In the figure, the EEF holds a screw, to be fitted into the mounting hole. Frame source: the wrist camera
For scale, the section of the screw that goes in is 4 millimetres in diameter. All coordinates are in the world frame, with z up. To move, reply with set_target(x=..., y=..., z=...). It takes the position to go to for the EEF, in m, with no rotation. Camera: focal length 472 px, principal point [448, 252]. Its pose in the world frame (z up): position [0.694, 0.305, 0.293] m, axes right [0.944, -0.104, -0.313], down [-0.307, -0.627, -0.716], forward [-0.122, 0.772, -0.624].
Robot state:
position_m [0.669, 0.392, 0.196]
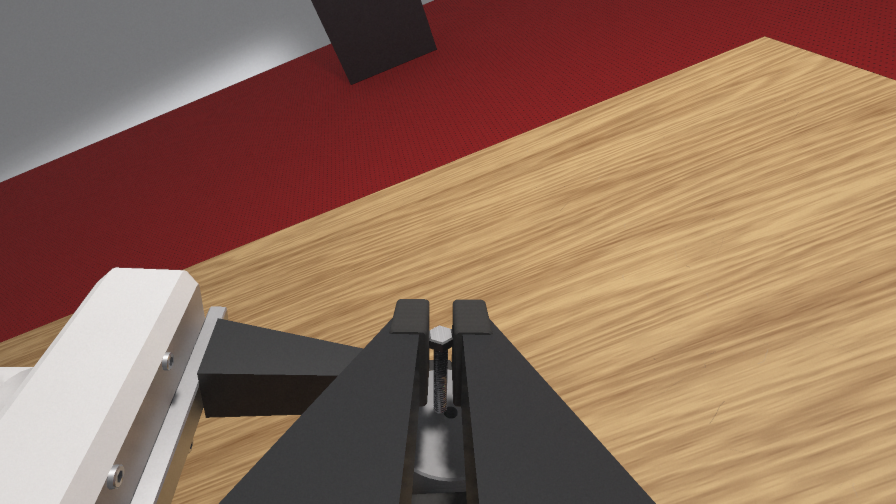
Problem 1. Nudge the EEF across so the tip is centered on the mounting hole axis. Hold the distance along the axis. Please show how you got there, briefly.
Now at [0.669, 0.392, 0.196]
Move by [0.003, -0.001, -0.001]
x: 0.669 + 0.003 = 0.672
y: 0.392 - 0.001 = 0.391
z: 0.196 - 0.001 = 0.195
Answer: set_target(x=0.672, y=0.391, z=0.195)
